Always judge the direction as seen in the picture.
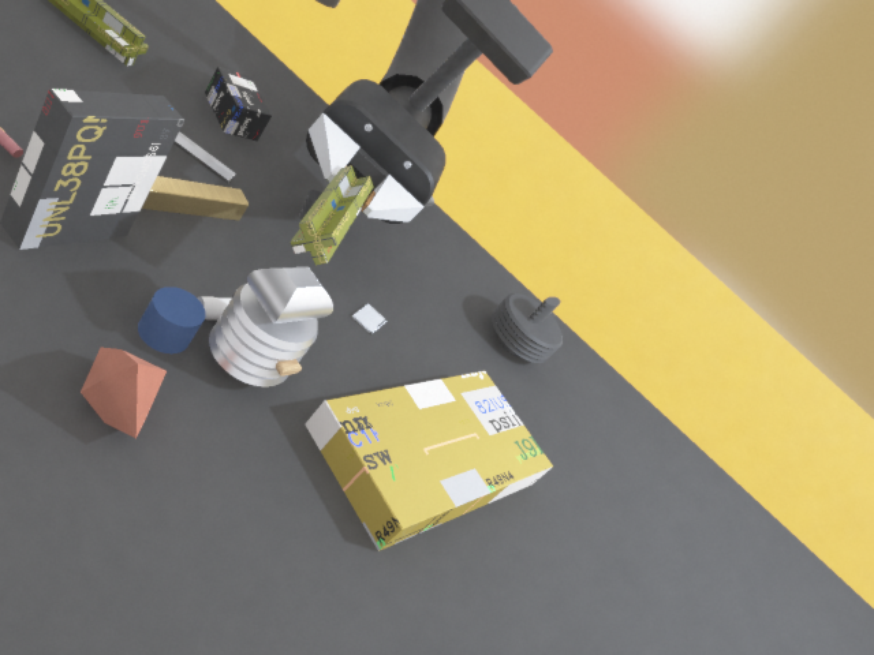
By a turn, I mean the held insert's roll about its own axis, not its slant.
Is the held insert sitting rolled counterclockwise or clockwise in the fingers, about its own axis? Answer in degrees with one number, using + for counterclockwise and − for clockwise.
-31
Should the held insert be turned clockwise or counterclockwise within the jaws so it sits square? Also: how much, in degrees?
31 degrees counterclockwise
